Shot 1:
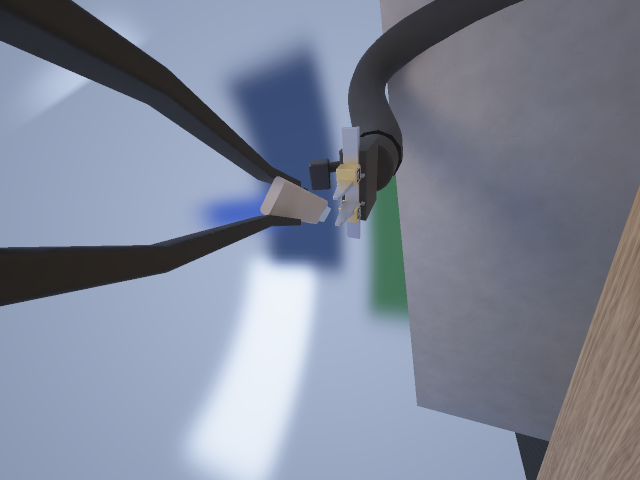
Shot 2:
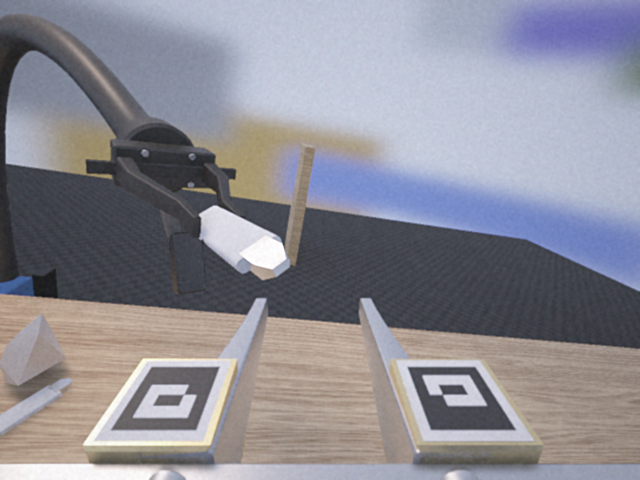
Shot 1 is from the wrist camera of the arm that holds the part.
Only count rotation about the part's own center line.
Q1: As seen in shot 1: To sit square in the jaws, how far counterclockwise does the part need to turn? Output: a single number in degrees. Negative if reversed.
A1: +30
